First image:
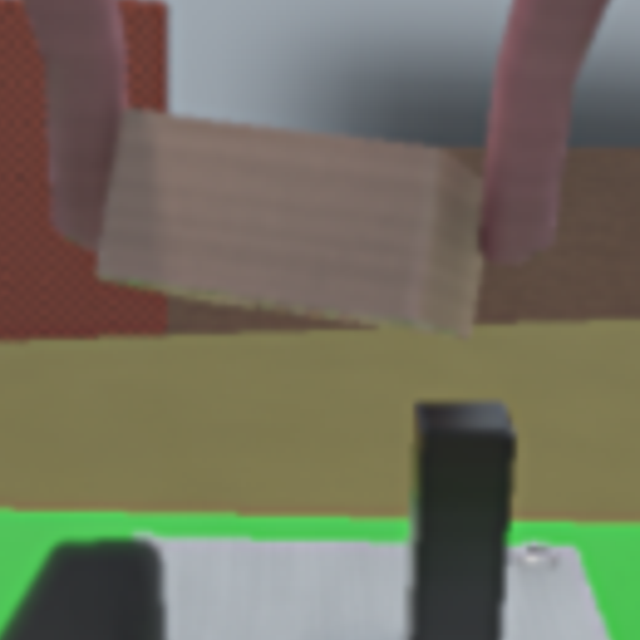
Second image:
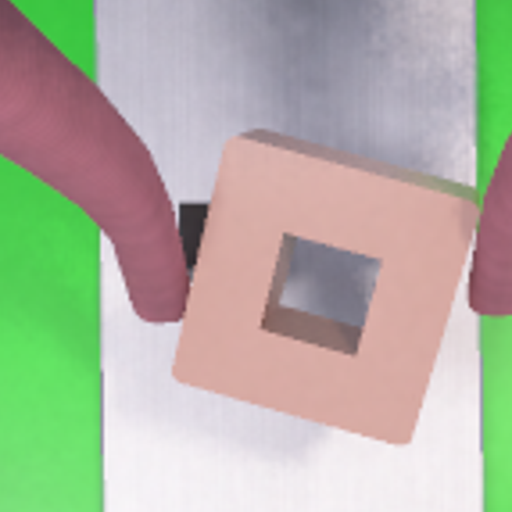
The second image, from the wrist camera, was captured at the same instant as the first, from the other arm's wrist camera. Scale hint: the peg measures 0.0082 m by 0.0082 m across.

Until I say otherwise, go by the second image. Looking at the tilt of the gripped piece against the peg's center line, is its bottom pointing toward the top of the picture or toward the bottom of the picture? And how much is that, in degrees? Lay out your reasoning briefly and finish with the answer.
Bottom at (335, 273)
10 mm back along its center line: (324, 288)
If it were straight, that would be at (335, 261)
The difference has a component of 26.7 px toward the bottom of the picture
At about 9.16 px/mm, that's 26.7 / 9.16 = 2.9 mm
Its upper end leans asin(2.9 / 10) = 17° that way, so its bottom points toward the top of the picture
=> 17° up
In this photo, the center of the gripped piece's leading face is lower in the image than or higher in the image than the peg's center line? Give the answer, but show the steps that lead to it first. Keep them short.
Bottom at (335, 273), peg at (212, 234)
Gap along the axis ≈ 7.2 mm
Pushed straight on, it lands at (335, 280)
Its miss has a component of 46.6 px toward the bottom of the picture
Scale that way ≈ 8.2 px/mm
Offset = 46.6 / 8.2 = 5.7 mm
=> lower
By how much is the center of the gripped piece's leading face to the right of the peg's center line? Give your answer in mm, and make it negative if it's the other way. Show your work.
Bottom at (335, 273), peg at (212, 234)
Gap along the axis ≈ 7.2 mm
Pushed straight on, it lands at (335, 280)
Its miss has a component of 123.2 px to the right
Scale that way ≈ 8.19 px/mm
Offset = 123.2 / 8.19 = 15.0 mm
=> 15.0
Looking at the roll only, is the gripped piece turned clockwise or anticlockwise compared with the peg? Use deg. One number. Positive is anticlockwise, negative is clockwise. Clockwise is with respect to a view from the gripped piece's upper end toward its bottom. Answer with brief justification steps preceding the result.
Across its bottom, its midline runs from (222, 241) to (449, 305)
Matched to the peg, that would run from (219, 275) to (454, 270)
So it's rolled about 17° clockwise
=> -17
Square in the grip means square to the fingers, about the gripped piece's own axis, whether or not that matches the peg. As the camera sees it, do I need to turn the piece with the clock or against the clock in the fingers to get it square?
against
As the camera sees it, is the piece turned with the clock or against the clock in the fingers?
with
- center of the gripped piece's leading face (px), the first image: (294, 310)
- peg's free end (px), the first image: (464, 414)
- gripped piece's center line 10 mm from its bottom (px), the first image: (311, 198)
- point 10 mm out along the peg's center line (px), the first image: (471, 303)
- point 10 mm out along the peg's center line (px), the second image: (204, 221)
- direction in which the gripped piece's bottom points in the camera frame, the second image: [0.15, -0.29, 0.95]
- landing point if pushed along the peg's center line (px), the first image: (291, 388)
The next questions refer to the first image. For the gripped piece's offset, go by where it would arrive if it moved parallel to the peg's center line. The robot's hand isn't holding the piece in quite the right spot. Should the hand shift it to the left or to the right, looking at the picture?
It should shift it to the right.
